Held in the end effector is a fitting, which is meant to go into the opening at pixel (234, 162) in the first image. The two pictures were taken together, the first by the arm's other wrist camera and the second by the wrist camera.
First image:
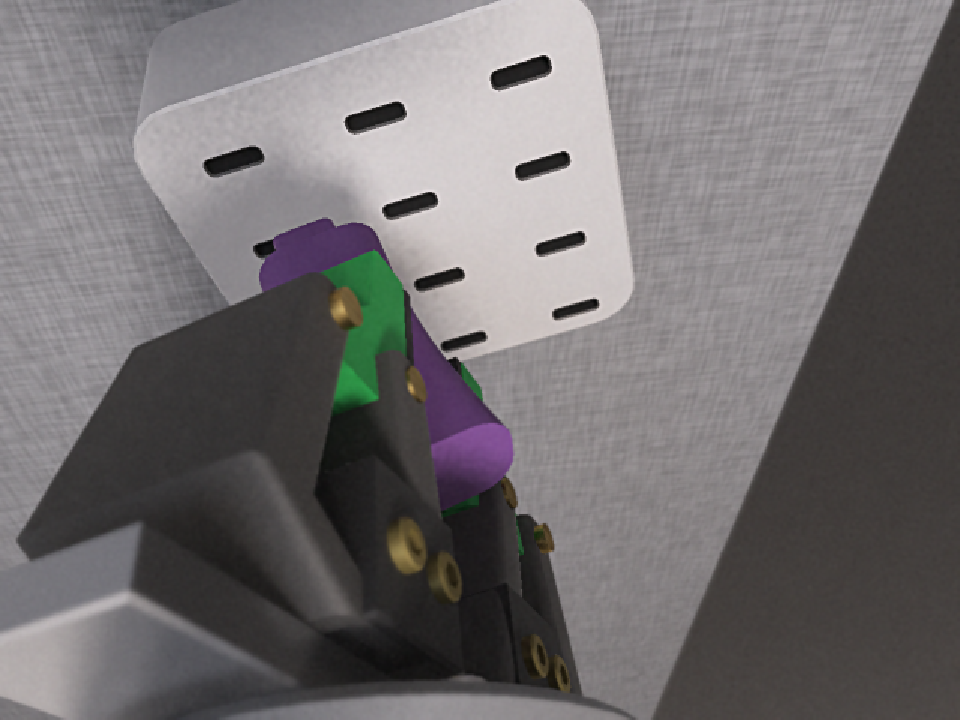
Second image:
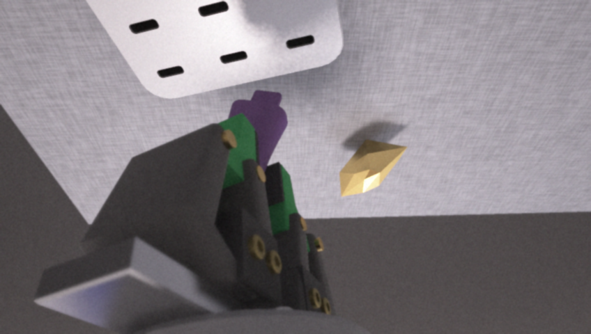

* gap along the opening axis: 29 mm
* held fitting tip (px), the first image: (303, 233)
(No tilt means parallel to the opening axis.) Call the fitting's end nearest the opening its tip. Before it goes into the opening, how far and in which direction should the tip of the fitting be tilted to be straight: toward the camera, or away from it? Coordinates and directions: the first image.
7.1° toward the camera
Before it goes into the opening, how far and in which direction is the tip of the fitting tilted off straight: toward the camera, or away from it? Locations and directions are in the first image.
7.1° away from the camera
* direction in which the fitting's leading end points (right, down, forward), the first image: [-0.44, -0.63, 0.65]
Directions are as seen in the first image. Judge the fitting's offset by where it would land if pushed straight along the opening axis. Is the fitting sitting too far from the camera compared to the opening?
No
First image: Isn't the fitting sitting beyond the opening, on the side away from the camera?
No
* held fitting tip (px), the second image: (268, 94)
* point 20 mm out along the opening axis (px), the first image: (230, 225)
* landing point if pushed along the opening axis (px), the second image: (268, 50)
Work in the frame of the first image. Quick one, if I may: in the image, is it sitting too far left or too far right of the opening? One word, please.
right
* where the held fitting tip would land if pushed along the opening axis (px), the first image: (299, 139)
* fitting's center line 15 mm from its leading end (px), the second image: (256, 122)
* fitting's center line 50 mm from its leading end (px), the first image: (412, 425)
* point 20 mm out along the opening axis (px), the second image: (302, 71)
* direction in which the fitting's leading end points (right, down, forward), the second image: [0.25, -0.78, 0.57]
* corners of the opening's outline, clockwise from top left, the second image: (286, 41), (312, 35), (314, 42), (288, 48)
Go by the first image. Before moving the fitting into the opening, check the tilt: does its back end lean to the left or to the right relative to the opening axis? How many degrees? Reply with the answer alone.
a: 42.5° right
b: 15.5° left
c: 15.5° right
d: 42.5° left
c
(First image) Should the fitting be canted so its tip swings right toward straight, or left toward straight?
Right
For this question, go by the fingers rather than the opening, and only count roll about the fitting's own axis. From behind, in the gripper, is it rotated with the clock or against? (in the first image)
with
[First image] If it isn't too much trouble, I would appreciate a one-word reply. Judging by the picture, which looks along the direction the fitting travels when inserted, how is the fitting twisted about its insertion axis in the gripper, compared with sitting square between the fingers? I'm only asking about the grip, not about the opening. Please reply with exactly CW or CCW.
CW
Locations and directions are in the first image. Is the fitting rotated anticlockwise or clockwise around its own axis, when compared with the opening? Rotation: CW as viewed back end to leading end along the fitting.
clockwise
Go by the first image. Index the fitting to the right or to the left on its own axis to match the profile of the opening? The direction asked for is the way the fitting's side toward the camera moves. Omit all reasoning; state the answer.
left
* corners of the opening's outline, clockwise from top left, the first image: (203, 163), (256, 146), (264, 161), (211, 177)
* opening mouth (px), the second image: (300, 42)
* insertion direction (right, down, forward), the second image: [-0.04, -0.77, 0.64]
